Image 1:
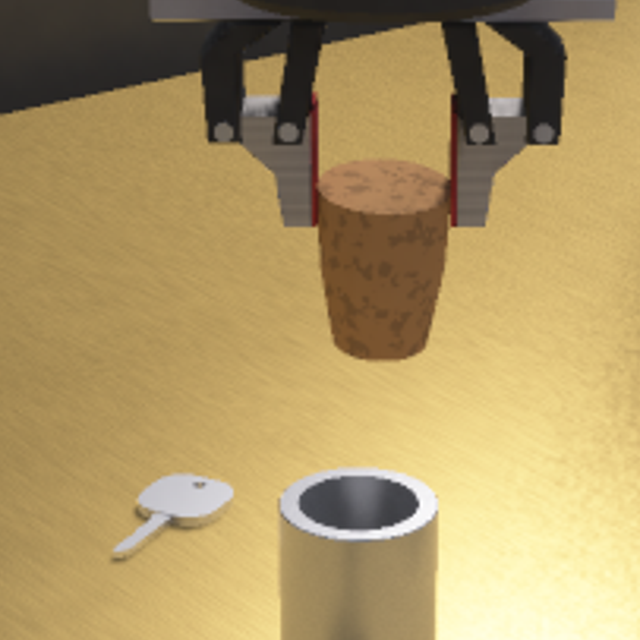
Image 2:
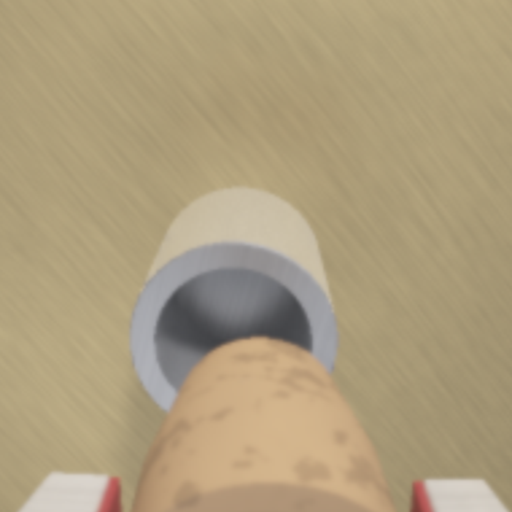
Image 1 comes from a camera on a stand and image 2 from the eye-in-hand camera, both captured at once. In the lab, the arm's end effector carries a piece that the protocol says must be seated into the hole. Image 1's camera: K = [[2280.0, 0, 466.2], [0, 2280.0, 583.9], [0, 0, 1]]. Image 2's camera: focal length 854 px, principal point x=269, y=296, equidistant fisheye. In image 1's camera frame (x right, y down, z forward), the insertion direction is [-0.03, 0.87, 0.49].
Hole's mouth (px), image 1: x=358, y=502
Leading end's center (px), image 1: x=380, y=339
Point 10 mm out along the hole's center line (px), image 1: x=358, y=467
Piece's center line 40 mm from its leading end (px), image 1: x=384, y=190
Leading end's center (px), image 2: x=258, y=411
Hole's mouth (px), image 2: x=233, y=343
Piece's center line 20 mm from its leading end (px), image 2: x=261, y=491
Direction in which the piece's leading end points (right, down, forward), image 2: [-0.03, -0.38, 0.92]
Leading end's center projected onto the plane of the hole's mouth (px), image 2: x=259, y=314
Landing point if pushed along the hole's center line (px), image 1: x=378, y=491
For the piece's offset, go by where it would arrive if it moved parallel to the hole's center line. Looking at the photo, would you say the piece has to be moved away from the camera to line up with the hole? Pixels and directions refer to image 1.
No
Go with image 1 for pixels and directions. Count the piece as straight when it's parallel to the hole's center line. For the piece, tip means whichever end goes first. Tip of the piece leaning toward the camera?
No
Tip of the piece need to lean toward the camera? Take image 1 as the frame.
Yes
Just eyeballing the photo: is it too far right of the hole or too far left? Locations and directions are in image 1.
It's too far right.
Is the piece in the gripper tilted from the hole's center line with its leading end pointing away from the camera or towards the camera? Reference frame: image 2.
Towards
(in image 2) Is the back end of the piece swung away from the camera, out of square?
Yes
